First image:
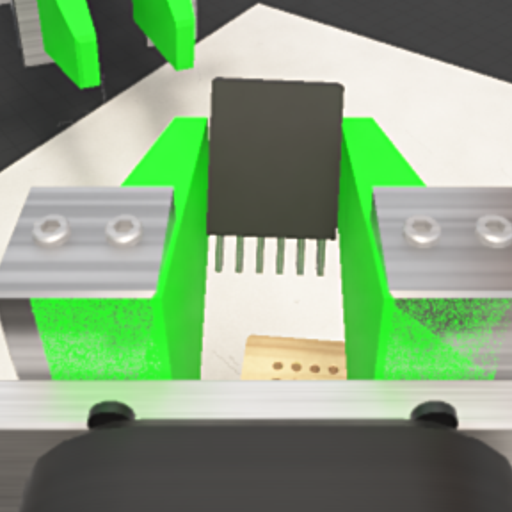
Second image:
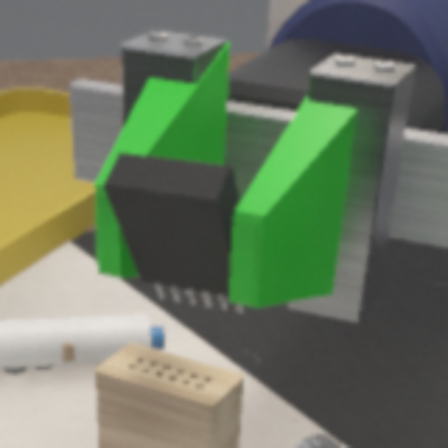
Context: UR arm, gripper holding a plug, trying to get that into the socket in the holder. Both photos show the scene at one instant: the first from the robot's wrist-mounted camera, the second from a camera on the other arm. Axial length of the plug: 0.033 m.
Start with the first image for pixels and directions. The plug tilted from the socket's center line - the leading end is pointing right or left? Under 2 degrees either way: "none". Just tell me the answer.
none
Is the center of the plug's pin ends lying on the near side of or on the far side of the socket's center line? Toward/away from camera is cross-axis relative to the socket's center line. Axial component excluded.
Far side
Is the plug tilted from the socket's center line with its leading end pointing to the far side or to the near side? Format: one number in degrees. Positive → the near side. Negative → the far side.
30
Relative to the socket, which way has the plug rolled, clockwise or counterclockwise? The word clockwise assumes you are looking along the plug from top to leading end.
Counterclockwise
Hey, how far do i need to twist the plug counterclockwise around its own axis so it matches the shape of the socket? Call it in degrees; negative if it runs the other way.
-5
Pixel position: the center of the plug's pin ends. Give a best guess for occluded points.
(269, 270)
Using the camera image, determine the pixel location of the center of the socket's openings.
(323, 376)
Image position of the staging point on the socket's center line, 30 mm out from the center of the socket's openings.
(330, 262)
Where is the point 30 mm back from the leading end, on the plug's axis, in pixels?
(277, 97)
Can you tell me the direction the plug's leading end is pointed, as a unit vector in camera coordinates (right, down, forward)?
[-0.04, 1.00, 0.08]
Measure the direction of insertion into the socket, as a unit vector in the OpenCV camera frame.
[0.00, 0.82, 0.57]
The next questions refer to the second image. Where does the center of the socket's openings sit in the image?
(169, 372)
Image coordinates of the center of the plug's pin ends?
(204, 296)
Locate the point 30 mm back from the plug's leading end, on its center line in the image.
(170, 187)
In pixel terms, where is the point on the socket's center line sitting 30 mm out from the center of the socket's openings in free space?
(171, 242)
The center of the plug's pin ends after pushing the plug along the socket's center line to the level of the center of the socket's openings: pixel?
(200, 393)
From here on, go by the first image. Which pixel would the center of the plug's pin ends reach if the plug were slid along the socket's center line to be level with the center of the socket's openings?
(270, 352)
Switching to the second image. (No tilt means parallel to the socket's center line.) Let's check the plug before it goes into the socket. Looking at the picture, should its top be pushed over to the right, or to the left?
Right
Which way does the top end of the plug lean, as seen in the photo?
Left
